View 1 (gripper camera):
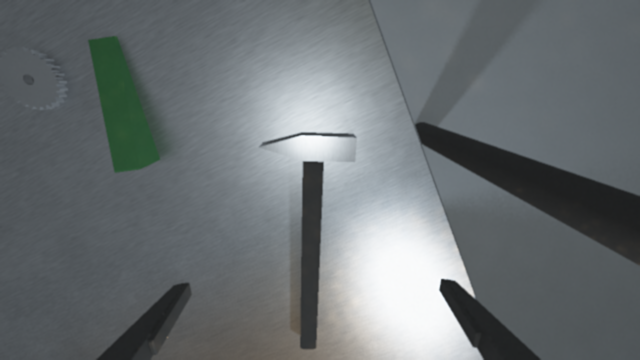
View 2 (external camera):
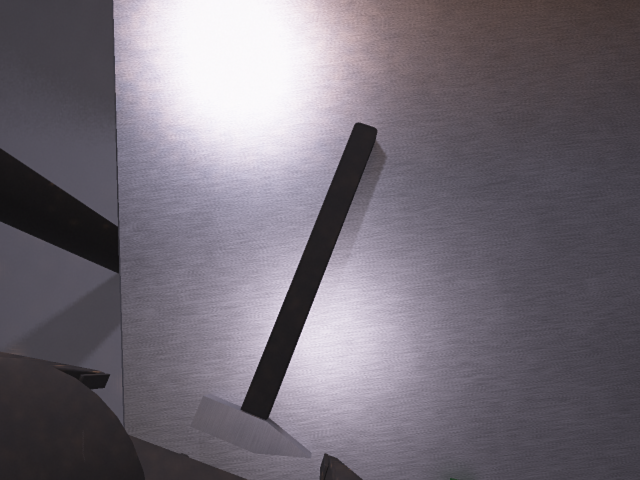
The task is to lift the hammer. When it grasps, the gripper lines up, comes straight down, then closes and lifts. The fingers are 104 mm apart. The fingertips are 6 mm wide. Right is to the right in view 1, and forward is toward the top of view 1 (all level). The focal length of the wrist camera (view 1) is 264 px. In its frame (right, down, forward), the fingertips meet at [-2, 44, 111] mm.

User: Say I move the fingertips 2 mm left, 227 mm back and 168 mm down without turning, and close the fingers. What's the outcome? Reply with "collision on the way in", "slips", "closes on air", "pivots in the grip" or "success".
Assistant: pivots in the grip
